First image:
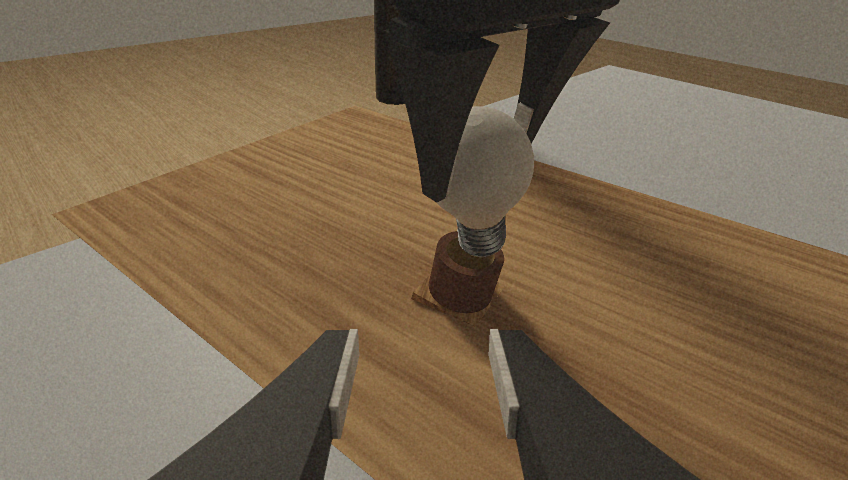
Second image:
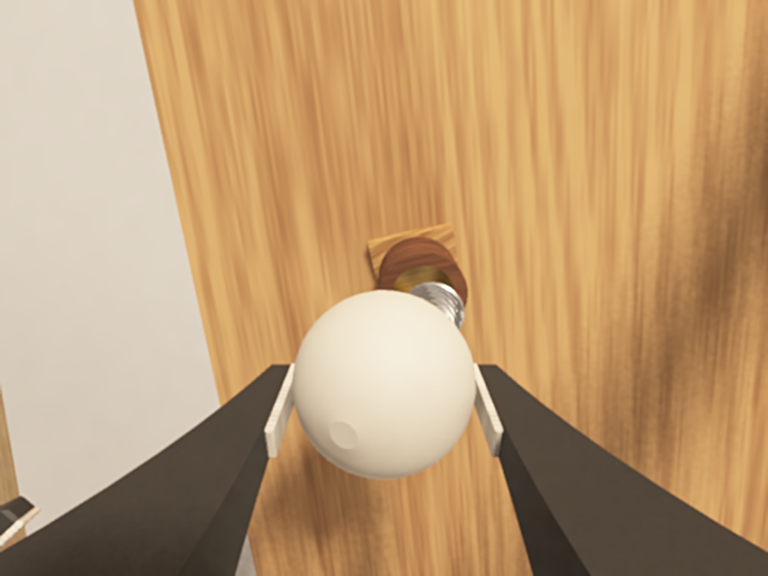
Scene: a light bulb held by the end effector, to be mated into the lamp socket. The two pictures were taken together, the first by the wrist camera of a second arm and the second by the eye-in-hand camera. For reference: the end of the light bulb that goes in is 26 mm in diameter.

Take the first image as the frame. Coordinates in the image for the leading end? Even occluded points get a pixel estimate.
(482, 239)
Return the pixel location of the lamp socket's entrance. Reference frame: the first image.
(470, 252)
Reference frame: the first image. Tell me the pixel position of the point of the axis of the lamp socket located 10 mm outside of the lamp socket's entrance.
(474, 238)
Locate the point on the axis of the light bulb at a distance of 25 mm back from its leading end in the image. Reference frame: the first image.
(480, 209)
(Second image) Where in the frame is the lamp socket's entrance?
(423, 296)
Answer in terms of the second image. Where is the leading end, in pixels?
(434, 310)
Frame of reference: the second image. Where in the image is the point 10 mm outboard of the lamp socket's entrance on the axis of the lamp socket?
(425, 305)
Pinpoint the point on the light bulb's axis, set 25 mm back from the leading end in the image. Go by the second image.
(416, 335)
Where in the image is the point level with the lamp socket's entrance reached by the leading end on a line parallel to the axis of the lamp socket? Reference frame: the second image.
(431, 302)
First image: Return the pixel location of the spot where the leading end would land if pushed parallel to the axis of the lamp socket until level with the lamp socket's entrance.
(478, 252)
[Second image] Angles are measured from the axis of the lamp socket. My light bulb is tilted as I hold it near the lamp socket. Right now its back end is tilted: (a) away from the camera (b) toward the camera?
b
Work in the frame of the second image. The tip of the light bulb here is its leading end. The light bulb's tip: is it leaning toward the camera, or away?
away
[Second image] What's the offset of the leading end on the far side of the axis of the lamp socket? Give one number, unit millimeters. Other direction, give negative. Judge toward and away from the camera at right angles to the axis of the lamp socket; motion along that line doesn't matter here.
3.7
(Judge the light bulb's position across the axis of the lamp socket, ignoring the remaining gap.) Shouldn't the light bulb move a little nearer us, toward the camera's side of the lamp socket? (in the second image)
Yes
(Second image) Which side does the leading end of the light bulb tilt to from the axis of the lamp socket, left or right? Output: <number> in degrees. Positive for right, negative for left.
19.8
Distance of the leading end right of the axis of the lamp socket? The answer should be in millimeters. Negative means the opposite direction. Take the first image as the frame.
4.3
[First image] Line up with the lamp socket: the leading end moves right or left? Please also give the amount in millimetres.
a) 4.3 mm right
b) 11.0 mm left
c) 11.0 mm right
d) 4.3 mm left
d
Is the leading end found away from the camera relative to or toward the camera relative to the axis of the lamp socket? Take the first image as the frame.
Away
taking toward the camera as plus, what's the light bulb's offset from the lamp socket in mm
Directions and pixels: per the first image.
-2.1 mm
